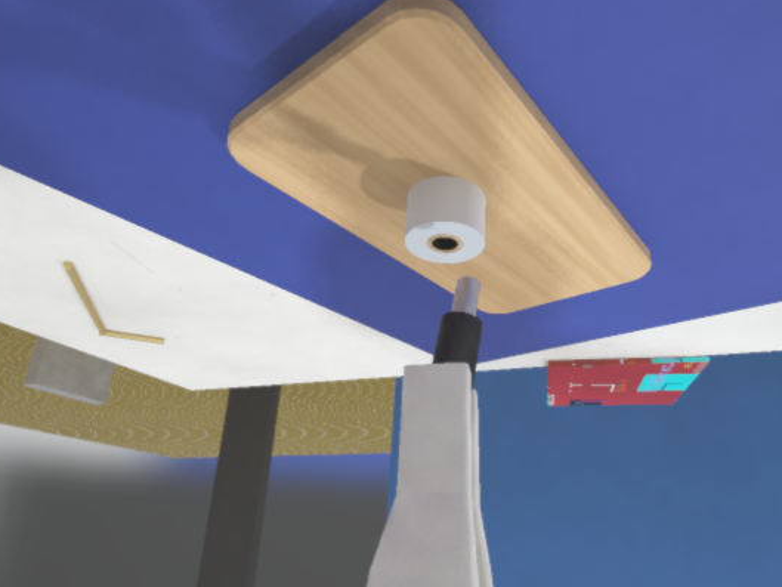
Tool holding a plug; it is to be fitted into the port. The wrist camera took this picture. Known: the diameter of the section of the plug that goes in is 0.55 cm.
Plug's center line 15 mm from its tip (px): [458, 338]
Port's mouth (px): [444, 243]
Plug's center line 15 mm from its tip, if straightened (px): [468, 342]
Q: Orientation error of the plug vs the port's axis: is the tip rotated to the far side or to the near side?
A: Far side
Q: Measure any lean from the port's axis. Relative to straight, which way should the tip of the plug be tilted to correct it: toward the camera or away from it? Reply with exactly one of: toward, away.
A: toward
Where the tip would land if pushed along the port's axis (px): [470, 238]
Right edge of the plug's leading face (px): [477, 282]
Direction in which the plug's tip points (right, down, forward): [0.16, -0.89, 0.43]
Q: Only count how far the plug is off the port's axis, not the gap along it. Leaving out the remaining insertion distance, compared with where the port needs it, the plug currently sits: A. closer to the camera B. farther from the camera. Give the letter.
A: A
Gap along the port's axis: 11 mm
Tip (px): [469, 280]
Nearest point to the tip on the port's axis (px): [443, 285]
